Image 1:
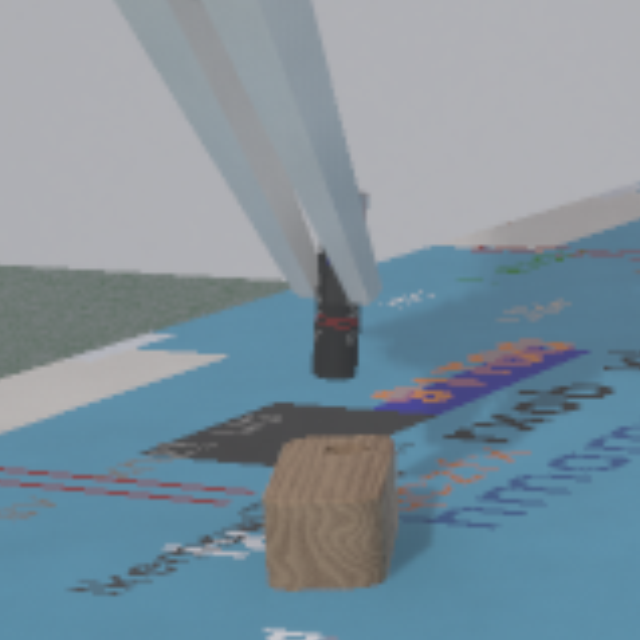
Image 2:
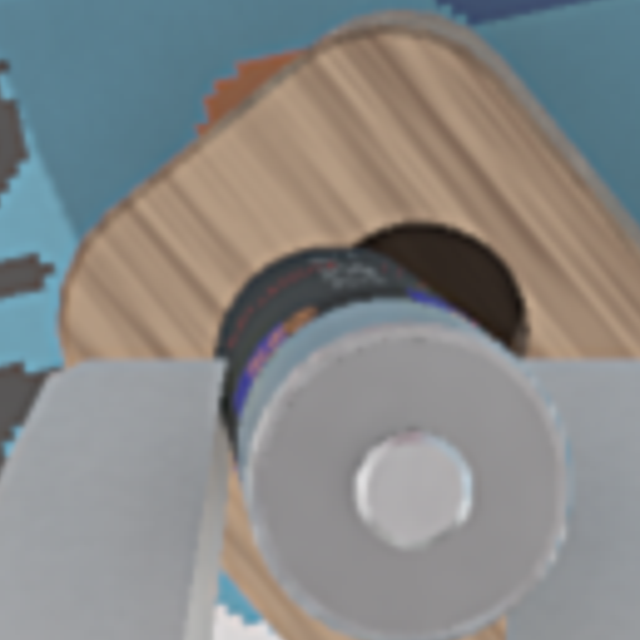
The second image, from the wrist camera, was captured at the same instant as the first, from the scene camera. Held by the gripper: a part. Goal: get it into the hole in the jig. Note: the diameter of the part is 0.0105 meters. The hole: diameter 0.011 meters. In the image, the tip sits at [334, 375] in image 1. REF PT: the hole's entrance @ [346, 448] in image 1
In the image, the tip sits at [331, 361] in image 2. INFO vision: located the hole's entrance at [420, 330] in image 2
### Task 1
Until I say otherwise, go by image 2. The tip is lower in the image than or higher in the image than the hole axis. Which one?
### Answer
Higher

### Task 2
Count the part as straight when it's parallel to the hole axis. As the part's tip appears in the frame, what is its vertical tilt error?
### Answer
Tip tilted down

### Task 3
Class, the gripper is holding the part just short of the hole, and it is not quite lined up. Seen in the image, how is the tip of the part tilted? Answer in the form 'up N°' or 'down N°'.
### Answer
down 3°

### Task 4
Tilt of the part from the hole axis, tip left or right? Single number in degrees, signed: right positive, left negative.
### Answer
-6

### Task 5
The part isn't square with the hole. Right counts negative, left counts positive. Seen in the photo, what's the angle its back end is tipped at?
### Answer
-6°
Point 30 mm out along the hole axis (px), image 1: [339, 324]
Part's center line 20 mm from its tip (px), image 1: [339, 292]
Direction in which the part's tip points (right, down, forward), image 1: [-0.10, 0.96, 0.25]
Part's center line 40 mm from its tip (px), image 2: [401, 471]
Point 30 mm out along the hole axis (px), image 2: [401, 426]
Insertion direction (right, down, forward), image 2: [0.00, -0.11, 0.99]
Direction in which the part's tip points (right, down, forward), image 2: [-0.11, -0.06, 0.99]
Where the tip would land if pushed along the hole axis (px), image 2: [348, 312]
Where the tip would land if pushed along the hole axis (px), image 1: [338, 446]

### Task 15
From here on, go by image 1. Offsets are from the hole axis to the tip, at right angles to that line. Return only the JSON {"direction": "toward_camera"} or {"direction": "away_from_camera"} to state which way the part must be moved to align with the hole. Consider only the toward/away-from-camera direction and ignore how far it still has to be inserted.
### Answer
{"direction": "toward_camera"}
